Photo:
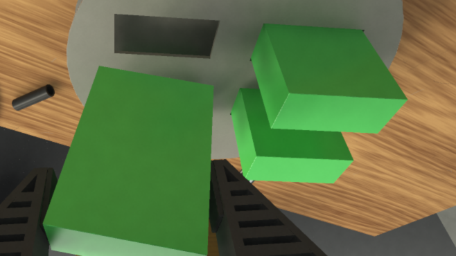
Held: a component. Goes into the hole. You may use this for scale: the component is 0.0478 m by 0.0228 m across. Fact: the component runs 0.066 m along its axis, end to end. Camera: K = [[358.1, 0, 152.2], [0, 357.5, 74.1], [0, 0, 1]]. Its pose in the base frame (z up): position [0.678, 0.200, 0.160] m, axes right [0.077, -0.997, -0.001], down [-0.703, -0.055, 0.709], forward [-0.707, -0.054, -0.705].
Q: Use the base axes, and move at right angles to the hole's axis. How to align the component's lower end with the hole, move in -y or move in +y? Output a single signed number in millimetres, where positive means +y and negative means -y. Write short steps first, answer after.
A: Move right ≈ 5.8 mm, along [0.10, -0.99, 0.00]
Move away from the camera ≈ -4.9 mm, along [-0.99, -0.10, 0.00]
y: 5.8 × -0.99 + -4.9 × -0.1 = -5.3 mm
Answer: -5.3
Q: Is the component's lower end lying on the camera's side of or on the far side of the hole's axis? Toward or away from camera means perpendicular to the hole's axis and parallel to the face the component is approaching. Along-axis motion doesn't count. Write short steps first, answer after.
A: Leading end at (153, 93), hole at (165, 37)
Gap along the axis ≈ 31.9 mm
Pushed straight in, it lands at (153, 45)
Its miss has a component of 7.6 px away from the camera
Scale that way ≈ 1.56 px/mm
Offset = 7.6 / 1.56 = 4.9 mm
Answer: far side
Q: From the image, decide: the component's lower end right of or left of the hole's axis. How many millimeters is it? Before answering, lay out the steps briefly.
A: Leading end at (153, 93), hole at (165, 37)
Gap along the axis ≈ 31.9 mm
Pushed straight in, it lands at (153, 45)
Its miss has a component of 11.7 px left
Scale that way ≈ 2.03 px/mm
Offset = 11.7 / 2.03 = 5.8 mm
Answer: left, 5.8 mm
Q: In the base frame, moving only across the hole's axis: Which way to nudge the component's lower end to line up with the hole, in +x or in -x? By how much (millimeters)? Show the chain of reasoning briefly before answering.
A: Move right ≈ 5.8 mm, along [0.10, -0.99, 0.00]
Move away from the camera ≈ -4.9 mm, along [-0.99, -0.10, 0.00]
x: 5.8 × 0.1 + -4.9 × -0.99 = 5.4 mm
Answer: +x, 5.4 mm
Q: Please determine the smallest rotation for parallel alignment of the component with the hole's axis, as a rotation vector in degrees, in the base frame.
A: [8, 2, 0]
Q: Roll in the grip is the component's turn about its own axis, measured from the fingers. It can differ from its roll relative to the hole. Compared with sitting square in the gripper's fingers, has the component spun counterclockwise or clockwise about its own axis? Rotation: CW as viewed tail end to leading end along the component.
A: clockwise
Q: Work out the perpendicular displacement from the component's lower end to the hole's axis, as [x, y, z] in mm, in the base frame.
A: [5.4, -5.2, 0.0]
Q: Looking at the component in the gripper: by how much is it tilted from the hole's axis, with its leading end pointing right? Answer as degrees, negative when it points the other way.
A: 8
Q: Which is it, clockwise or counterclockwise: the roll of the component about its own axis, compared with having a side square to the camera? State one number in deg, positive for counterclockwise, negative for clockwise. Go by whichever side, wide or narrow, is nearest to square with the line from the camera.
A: 1
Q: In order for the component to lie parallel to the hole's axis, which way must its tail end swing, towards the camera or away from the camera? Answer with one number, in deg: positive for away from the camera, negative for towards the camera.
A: -1
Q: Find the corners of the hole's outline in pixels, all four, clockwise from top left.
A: (114, 13), (220, 20), (210, 58), (114, 53)
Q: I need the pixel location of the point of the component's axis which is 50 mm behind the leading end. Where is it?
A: (132, 203)
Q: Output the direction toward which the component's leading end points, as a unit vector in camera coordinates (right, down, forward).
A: [0.14, -0.71, 0.69]
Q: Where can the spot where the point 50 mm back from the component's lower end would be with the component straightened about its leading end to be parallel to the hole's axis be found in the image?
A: (153, 204)
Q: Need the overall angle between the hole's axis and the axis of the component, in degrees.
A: 8°
